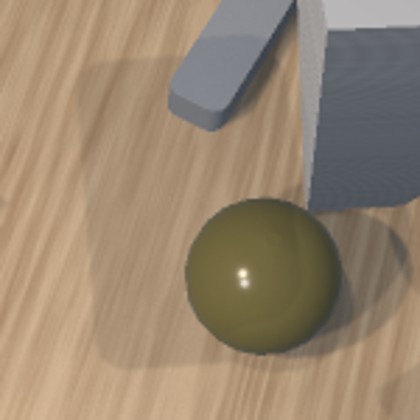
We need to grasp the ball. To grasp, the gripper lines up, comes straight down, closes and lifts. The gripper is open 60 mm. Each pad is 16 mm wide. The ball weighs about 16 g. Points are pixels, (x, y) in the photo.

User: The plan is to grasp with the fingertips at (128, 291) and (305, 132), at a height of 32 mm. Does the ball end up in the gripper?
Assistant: No
